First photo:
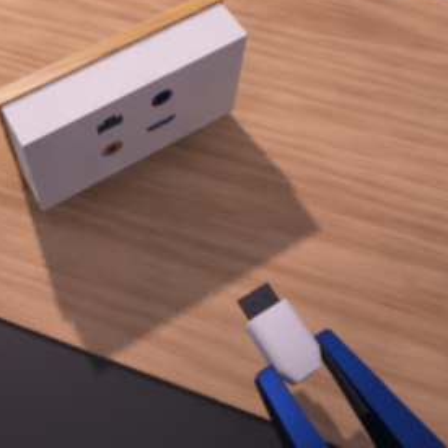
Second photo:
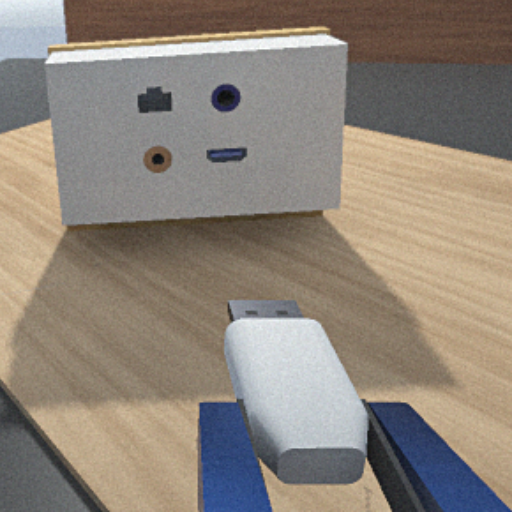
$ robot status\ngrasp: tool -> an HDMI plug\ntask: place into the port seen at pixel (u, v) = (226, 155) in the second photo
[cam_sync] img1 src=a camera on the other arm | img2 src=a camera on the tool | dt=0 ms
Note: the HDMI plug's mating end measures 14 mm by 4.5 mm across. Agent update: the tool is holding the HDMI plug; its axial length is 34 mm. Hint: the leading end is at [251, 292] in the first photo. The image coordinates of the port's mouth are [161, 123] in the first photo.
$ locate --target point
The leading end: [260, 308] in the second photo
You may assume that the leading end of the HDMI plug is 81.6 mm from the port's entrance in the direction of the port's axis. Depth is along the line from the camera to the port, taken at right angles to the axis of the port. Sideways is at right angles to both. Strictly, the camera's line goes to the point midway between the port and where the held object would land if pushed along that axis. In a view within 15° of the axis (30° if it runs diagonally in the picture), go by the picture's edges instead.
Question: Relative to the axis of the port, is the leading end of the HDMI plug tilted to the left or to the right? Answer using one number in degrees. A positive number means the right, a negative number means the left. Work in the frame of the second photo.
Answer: 0

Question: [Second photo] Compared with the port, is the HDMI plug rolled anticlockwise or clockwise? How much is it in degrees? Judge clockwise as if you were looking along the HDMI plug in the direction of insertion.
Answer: Clockwise, 4°
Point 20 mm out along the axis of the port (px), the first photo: [185, 158]
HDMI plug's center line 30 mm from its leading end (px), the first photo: [299, 364]
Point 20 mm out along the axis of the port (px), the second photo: [238, 179]
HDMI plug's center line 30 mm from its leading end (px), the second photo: [310, 438]
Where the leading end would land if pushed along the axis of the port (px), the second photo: [203, 157]
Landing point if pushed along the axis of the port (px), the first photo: [144, 132]
